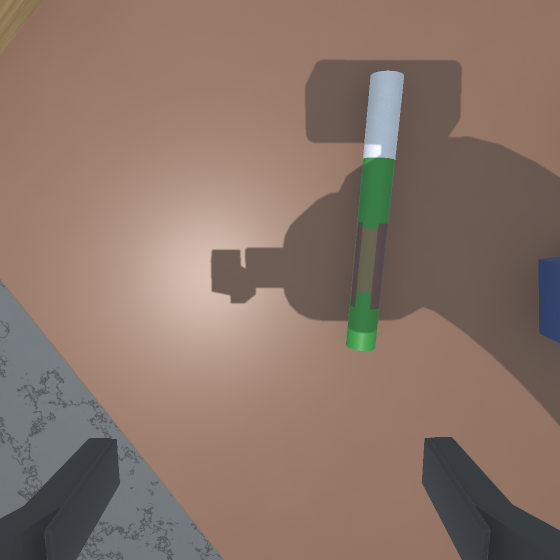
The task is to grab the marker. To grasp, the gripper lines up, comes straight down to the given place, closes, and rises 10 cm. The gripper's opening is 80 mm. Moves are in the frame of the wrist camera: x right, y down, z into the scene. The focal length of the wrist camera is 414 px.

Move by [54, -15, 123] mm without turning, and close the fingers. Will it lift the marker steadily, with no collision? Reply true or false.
true
